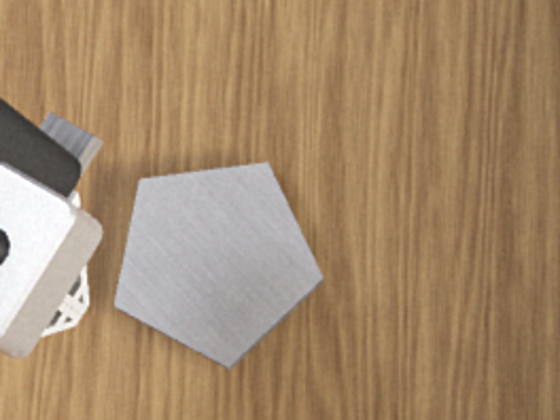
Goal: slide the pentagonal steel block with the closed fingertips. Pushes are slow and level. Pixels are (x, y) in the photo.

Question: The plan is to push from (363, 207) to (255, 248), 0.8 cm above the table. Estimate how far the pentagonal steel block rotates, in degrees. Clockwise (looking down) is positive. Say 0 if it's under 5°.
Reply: 0

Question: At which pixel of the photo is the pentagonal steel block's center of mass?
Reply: (215, 260)

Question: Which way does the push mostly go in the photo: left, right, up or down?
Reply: left
